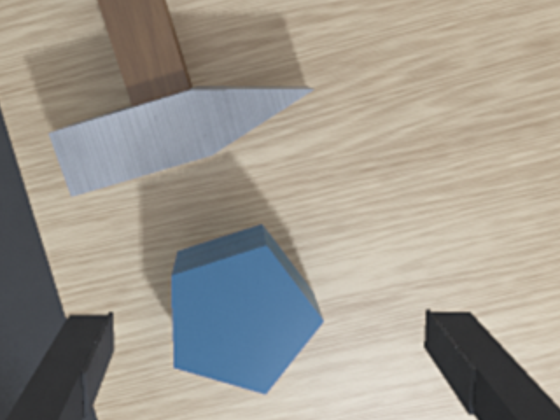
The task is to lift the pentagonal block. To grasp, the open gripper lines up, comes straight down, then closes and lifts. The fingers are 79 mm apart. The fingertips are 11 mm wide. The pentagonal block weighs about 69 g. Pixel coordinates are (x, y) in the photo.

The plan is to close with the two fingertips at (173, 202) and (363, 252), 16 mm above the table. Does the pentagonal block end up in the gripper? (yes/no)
no
